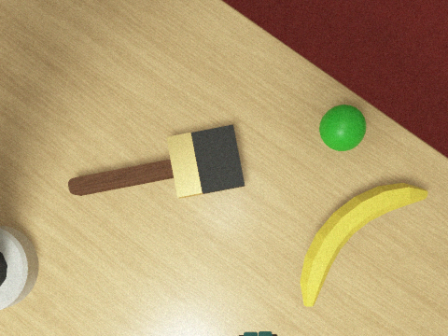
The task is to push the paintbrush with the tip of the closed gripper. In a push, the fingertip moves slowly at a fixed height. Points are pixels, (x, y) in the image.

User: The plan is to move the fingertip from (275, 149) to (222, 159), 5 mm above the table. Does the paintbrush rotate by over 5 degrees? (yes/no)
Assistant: no

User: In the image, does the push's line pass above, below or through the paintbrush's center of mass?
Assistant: Through it

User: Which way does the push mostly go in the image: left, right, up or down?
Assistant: left
